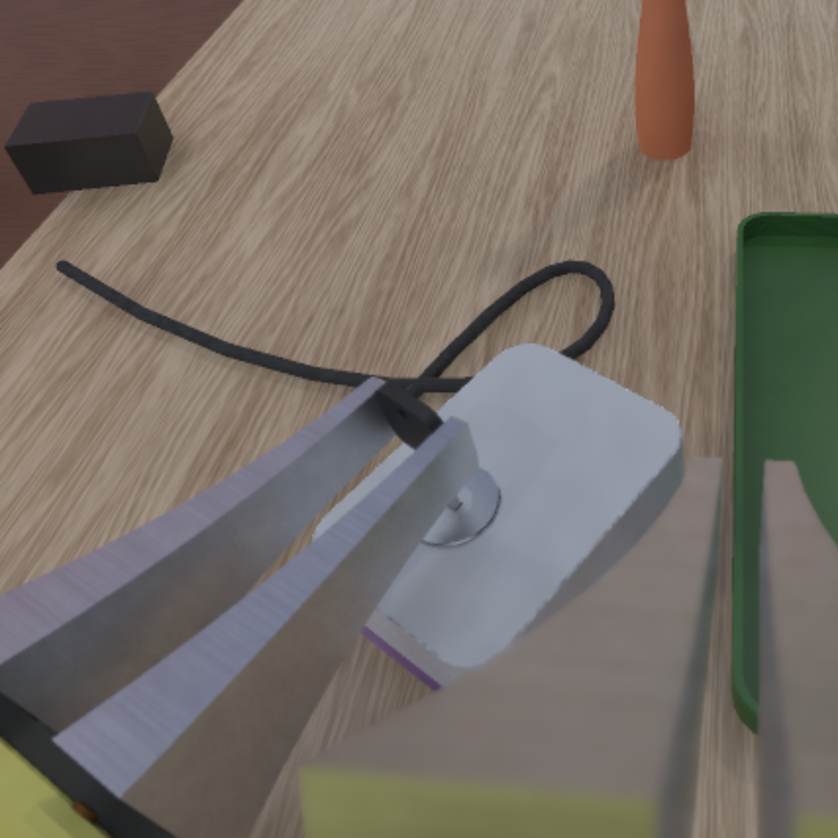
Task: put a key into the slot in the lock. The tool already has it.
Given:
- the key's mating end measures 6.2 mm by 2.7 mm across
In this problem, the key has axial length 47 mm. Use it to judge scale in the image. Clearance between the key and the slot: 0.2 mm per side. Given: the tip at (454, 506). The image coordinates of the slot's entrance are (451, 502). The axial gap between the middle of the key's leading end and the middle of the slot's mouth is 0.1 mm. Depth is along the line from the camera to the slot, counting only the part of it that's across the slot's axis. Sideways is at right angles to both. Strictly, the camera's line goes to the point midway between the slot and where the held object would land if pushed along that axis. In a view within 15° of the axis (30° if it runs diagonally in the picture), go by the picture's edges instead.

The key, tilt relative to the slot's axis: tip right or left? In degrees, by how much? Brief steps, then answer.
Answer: Tip at (454, 506)
30 mm back along its center line: (424, 442)
If it were straight, that would be at (424, 442)
The difference has a component of 0.0 px left
At about 4.07 px/mm, that's 0.0 / 4.07 = 0.0 mm
Its tail end leans asin(0.0 / 30) = 0° that way
Answer: 0°

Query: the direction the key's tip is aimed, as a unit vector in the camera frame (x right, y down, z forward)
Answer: [0.07, 0.61, 0.79]

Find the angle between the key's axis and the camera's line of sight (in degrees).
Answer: 36°

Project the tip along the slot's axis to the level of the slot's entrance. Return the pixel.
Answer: (454, 506)
